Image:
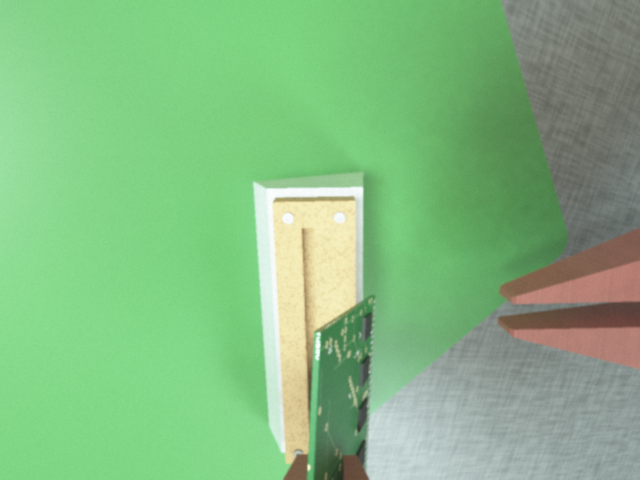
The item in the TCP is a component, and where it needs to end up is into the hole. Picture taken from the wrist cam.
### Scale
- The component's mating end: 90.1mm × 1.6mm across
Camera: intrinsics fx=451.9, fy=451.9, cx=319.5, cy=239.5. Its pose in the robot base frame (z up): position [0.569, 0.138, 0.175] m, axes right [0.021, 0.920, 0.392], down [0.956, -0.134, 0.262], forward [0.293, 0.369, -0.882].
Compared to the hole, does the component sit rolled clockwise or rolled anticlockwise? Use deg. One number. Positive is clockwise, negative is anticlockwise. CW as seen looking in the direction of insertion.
1

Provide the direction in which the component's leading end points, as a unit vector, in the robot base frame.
[0.28, 0.63, -0.72]

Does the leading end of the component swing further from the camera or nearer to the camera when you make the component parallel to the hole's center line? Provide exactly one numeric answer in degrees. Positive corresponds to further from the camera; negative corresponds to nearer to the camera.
-17

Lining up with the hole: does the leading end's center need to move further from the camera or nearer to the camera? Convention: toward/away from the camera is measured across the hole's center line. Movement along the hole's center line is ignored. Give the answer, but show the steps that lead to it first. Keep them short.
Leading end at (366, 422), hole at (311, 345)
Gap along the axis ≈ 19.1 mm
Pushed straight in, it lands at (363, 389)
Its miss has a component of 44.3 px further from the camera
Scale that way ≈ 2.27 px/mm
Offset = 44.3 / 2.27 = 19.5 mm
Answer: nearer

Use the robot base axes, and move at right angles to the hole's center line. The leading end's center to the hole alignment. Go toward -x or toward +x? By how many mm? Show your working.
Move to the right ≈ -19.9 mm, along [0.00, 0.91, 0.42]
Move further from the camera ≈ -19.5 mm, along [1.00, 0.00, 0.00]
x: -19.9 × 0.0 + -19.5 × 1.0 = -19.5 mm
Answer: 19.5 mm -x

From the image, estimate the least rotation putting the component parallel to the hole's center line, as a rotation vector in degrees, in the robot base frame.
[-16, 15, 7]

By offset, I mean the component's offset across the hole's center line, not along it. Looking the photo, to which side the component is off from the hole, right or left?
Right

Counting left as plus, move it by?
19.9 mm

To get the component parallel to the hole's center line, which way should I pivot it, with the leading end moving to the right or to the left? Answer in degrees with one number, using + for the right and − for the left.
-16

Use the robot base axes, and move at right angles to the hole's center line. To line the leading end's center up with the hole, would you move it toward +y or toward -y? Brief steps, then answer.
Move to the right ≈ -19.9 mm, along [0.00, 0.91, 0.42]
Move further from the camera ≈ -19.5 mm, along [1.00, 0.00, 0.00]
y: -19.9 × 0.91 + -19.5 × 0.0 = -18.1 mm
Answer: -y

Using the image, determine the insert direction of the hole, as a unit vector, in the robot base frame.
[0.00, 0.42, -0.91]

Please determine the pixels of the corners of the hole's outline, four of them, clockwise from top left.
(301, 228), (313, 228), (318, 445), (309, 445)

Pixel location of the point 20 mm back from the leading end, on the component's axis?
(353, 448)

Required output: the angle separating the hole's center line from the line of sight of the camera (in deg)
30

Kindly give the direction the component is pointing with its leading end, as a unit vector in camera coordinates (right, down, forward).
[0.30, -0.01, 0.95]

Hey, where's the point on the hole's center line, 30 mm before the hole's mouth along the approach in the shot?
(306, 394)
